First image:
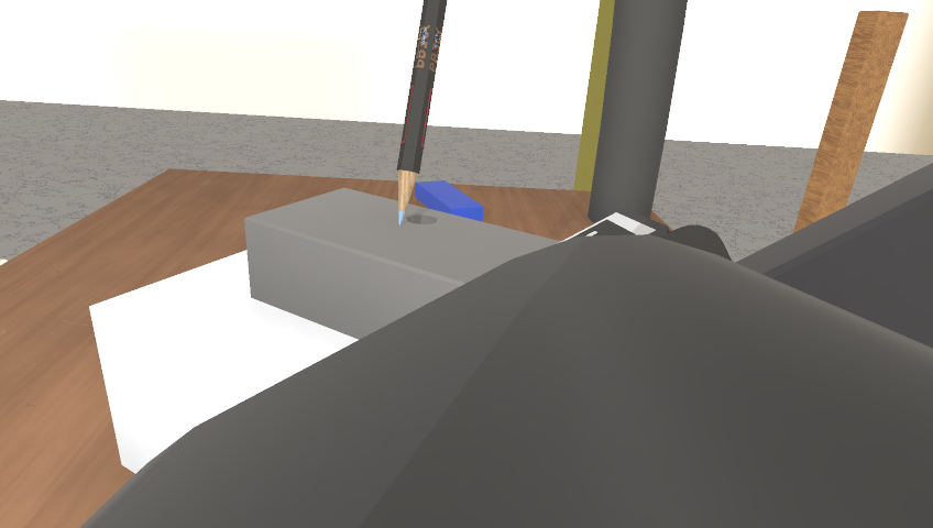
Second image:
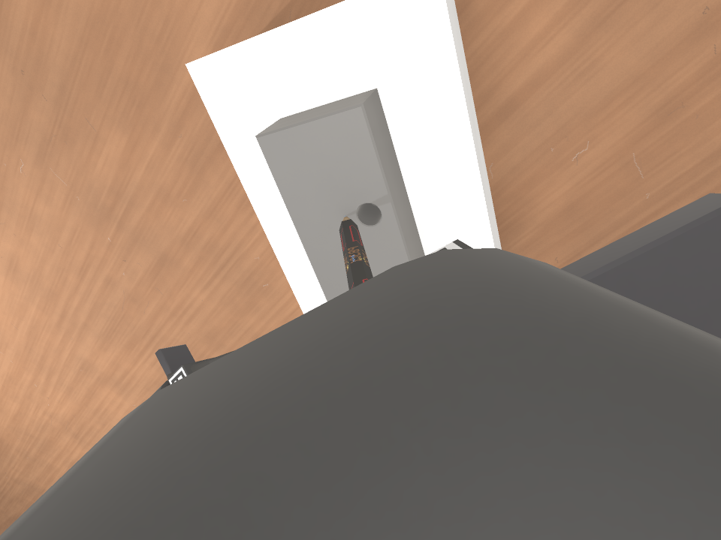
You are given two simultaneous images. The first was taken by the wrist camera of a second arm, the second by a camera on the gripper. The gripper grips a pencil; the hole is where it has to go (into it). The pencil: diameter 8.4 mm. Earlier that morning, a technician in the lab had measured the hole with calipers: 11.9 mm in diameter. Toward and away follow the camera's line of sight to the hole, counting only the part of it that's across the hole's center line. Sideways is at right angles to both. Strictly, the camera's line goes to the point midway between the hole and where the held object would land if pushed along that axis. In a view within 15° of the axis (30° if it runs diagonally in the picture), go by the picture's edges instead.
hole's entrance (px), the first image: x=421, y=218
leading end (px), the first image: x=399, y=224
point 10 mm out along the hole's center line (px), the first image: x=422, y=193
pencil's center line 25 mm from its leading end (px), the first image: x=410, y=155
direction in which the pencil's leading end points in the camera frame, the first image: [-0.16, 0.99, 0.04]
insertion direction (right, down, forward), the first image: [-0.06, 0.92, 0.39]
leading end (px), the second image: x=345, y=216
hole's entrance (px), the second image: x=369, y=214
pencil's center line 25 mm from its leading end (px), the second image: x=349, y=231
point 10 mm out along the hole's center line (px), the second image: x=364, y=224
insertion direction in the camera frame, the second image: [0.22, -0.54, 0.81]
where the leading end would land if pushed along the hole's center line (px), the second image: x=345, y=216
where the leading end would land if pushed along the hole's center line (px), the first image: x=399, y=225

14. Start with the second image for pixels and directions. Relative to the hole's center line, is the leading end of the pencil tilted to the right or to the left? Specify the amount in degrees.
left, 11 degrees

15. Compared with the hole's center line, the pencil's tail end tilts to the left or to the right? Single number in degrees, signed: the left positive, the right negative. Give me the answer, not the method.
-11

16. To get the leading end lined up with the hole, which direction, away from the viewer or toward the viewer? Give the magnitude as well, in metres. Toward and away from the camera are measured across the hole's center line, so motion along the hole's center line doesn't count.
toward, 0.0065 m

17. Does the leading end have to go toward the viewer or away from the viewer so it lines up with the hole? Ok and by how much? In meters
toward, 0.0065 m

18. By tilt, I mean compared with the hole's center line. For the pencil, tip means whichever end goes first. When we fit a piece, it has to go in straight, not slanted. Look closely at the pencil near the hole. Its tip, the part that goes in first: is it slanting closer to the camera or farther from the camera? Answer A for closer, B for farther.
B

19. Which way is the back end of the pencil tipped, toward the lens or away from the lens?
Toward the lens

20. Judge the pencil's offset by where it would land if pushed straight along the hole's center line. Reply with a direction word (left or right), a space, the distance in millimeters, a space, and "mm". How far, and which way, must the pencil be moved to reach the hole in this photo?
right 9.7 mm
